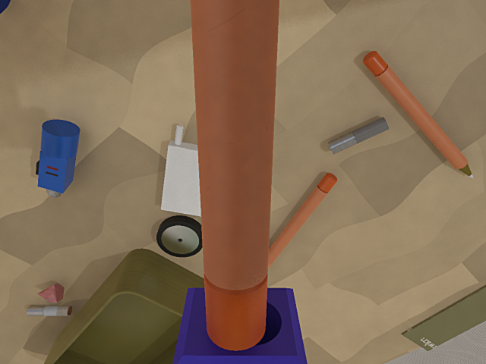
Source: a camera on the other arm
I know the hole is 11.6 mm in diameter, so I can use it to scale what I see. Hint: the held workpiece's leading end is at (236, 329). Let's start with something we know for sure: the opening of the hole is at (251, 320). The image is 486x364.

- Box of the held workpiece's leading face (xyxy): [212, 311, 259, 349]
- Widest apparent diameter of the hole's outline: 61 px
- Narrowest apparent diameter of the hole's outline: 47 px
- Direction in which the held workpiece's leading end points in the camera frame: [0.00, 0.91, 0.41]

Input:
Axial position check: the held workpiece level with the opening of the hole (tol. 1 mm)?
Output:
Yes
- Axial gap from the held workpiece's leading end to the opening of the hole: 0.3 mm
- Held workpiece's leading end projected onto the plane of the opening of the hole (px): (236, 330)
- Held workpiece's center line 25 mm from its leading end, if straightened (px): (235, 211)

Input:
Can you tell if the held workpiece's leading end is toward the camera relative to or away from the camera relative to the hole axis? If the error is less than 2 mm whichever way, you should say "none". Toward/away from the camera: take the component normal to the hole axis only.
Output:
Toward

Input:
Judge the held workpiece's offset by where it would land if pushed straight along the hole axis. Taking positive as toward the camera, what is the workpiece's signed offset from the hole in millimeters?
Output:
+2.5 mm

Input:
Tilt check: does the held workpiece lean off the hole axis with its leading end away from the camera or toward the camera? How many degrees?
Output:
0°
